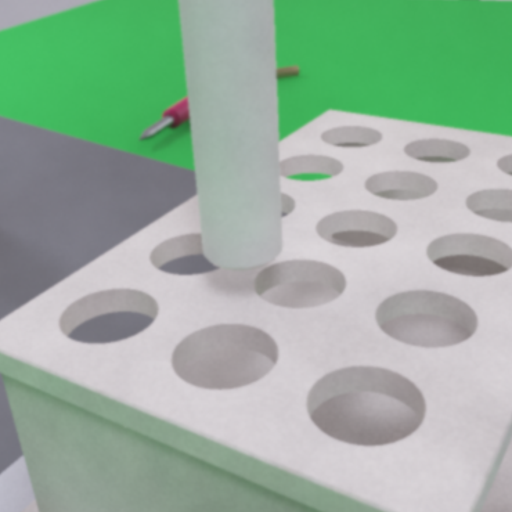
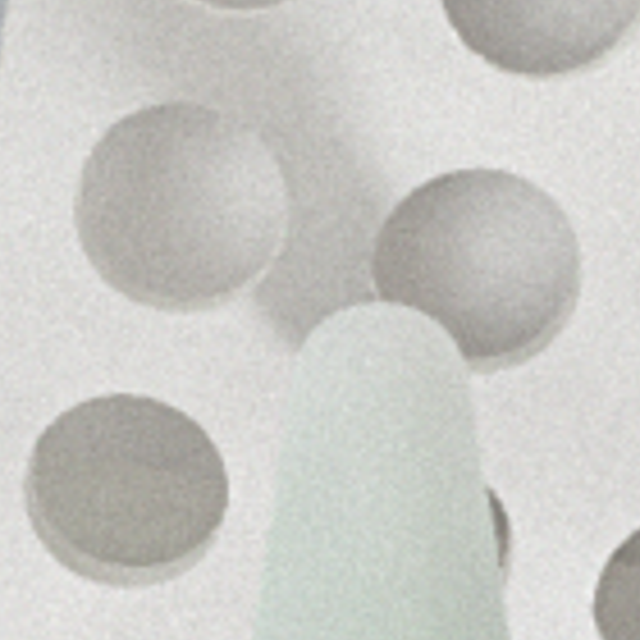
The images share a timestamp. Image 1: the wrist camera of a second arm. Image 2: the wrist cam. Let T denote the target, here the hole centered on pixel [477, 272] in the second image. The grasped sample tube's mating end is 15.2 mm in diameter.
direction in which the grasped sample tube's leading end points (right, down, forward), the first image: [0.03, 0.88, 0.47]
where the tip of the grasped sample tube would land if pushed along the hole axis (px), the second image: [379, 355]
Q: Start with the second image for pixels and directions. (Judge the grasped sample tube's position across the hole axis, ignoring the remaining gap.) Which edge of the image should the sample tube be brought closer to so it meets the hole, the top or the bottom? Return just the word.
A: top
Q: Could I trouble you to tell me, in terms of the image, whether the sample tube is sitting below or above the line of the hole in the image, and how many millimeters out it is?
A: Below, 7.6 mm
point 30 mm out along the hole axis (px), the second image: [496, 360]
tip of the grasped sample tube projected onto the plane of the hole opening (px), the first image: [246, 296]
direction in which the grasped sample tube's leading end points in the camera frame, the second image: [-0.01, -0.27, 0.96]
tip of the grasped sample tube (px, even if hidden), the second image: [379, 386]
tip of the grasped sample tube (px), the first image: [243, 252]
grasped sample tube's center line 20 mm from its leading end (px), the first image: [236, 154]
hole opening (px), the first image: [299, 282]
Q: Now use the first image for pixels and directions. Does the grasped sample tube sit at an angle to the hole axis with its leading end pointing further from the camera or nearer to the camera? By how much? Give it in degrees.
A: 0°
